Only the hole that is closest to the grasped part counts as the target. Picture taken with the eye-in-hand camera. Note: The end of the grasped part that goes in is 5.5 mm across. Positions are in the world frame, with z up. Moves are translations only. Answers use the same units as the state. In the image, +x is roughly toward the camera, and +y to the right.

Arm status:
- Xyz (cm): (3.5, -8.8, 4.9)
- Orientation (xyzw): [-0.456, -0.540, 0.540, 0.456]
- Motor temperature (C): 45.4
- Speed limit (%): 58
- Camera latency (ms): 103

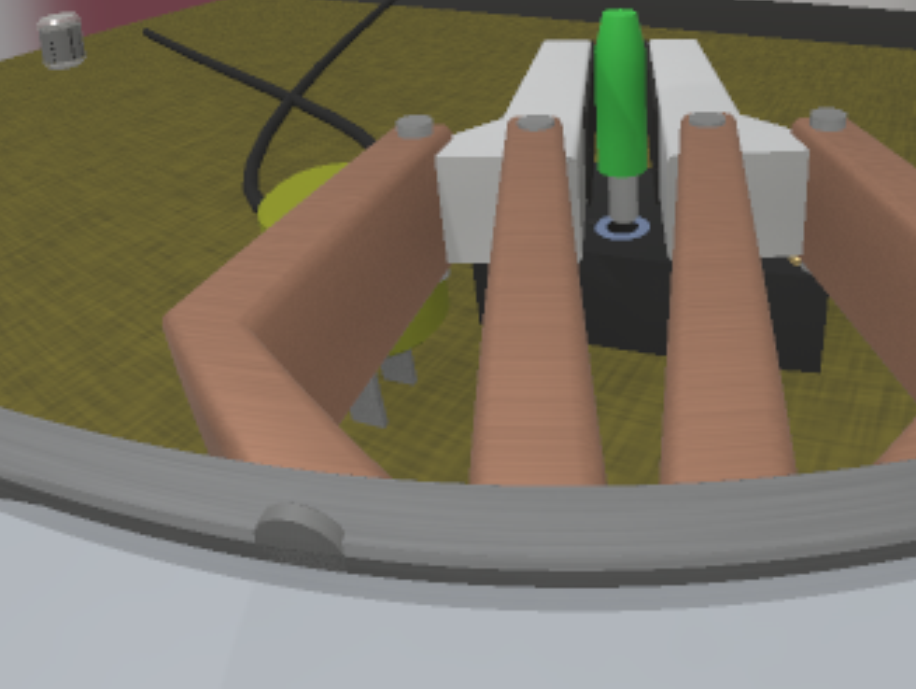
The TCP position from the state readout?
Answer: (3.5, -8.8, 4.9)
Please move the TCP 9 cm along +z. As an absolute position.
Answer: (3.5, -8.8, 13.9)
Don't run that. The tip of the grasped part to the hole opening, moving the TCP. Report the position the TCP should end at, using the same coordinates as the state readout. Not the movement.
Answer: (3.5, -8.8, 4.7)
